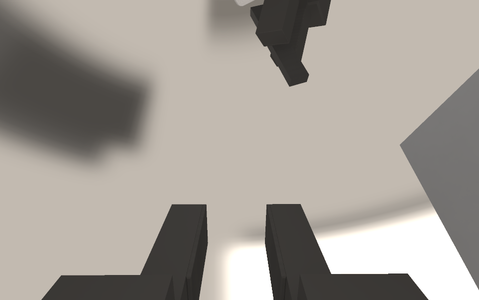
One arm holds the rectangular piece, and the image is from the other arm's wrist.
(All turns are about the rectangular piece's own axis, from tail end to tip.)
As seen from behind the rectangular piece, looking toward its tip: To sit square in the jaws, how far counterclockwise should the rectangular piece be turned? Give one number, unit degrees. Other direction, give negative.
-29

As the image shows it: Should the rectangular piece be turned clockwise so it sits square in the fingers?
No

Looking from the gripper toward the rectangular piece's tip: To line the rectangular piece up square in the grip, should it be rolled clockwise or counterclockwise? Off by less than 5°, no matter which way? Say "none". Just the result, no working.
Clockwise
